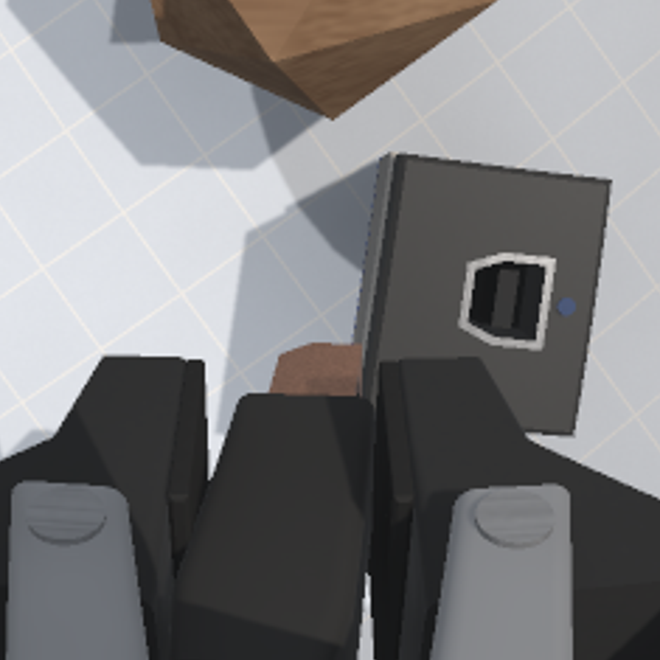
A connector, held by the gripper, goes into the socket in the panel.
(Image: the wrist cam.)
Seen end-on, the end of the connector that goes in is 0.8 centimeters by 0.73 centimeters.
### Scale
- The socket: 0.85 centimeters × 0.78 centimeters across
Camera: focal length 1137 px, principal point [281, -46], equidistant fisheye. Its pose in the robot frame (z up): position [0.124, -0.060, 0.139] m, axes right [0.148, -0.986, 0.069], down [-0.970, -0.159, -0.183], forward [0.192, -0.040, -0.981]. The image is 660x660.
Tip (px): [321, 381]
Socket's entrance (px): [506, 299]
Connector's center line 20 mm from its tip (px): [295, 504]
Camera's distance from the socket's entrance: 12.6 cm
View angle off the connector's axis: 29°
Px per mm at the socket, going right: 9.1
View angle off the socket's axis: 10°
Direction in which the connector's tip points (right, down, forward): [0.13, -0.11, 0.99]
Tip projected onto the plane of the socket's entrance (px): [323, 347]

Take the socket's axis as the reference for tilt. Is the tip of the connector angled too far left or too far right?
Too far right

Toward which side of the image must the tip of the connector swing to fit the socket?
Left

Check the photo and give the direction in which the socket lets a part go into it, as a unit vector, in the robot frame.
[0.00, -0.12, -0.99]

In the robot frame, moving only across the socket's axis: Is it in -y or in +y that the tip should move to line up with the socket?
-y

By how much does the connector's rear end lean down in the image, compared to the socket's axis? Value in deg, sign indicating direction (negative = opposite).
18

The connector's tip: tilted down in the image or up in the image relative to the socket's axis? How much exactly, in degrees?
18° up

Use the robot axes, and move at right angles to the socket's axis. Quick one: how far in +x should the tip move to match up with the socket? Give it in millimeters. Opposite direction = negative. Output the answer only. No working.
7.8

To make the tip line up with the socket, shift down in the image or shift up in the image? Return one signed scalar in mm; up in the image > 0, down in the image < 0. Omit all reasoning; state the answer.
4.9

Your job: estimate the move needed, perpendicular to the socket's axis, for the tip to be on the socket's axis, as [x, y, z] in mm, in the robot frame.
[7.8, -18.7, 2.2]

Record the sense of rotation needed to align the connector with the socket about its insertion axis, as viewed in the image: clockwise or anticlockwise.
clockwise

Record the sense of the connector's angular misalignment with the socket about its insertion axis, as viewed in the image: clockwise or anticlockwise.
anticlockwise
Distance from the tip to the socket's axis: 20.4 mm
